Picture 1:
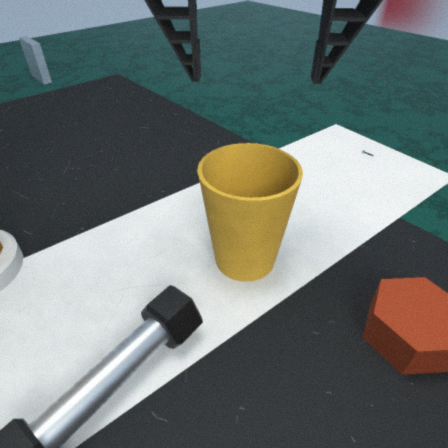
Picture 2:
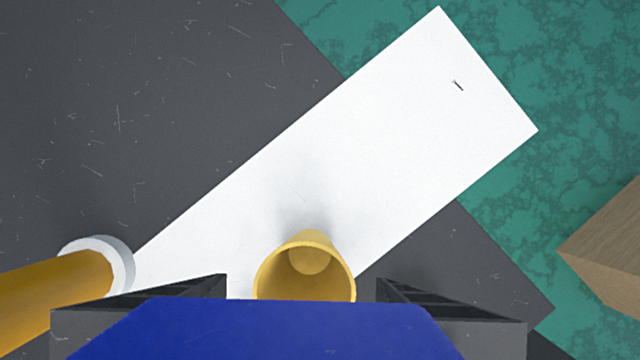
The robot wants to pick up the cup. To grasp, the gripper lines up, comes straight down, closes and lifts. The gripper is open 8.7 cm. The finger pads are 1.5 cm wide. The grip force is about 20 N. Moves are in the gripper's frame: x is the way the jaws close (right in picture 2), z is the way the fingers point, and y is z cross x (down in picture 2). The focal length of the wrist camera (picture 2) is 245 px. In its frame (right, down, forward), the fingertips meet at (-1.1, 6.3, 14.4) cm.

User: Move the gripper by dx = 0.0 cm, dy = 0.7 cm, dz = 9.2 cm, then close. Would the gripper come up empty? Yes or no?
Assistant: No

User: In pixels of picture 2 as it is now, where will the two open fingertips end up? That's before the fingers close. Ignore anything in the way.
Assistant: (264, 249) and (354, 252)

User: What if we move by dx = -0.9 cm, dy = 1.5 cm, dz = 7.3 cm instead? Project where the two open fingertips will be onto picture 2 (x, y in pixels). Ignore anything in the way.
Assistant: (248, 264) and (346, 267)

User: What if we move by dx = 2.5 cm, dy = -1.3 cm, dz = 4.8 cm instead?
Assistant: (282, 241) and (394, 244)

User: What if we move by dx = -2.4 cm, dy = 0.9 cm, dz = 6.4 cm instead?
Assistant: (228, 261) and (330, 264)

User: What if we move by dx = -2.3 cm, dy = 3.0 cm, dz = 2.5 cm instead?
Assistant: (206, 311) and (332, 314)
